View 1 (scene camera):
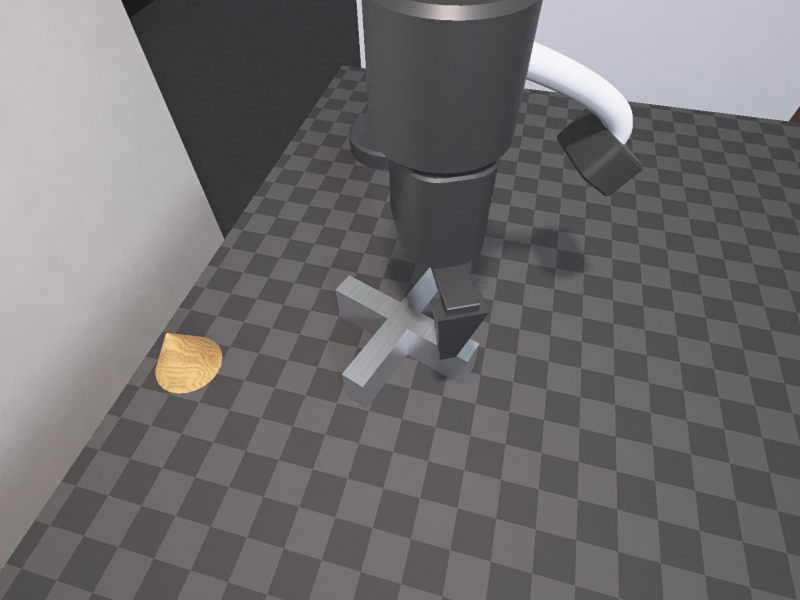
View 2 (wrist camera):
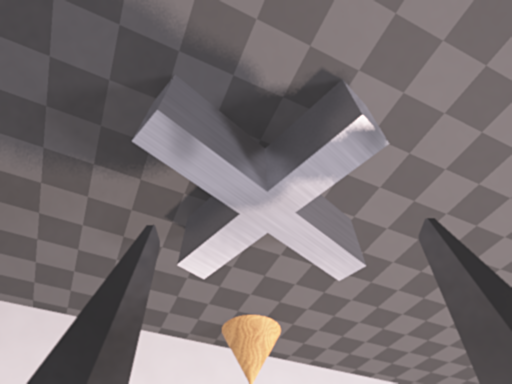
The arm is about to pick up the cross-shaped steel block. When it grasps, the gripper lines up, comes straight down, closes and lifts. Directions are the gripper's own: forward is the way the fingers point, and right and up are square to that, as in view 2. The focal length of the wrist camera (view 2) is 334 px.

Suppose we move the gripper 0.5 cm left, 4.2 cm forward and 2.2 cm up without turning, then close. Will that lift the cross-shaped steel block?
No.

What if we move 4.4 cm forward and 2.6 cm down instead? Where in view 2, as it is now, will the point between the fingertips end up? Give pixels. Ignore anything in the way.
(279, 203)

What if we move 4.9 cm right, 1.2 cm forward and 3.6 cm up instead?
(451, 114)

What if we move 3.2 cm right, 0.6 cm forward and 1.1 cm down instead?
(371, 237)

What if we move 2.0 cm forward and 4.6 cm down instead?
(282, 268)

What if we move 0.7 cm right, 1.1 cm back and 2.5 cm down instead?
(307, 300)

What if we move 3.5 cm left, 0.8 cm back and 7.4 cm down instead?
(210, 354)

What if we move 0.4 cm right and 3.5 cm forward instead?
(291, 172)
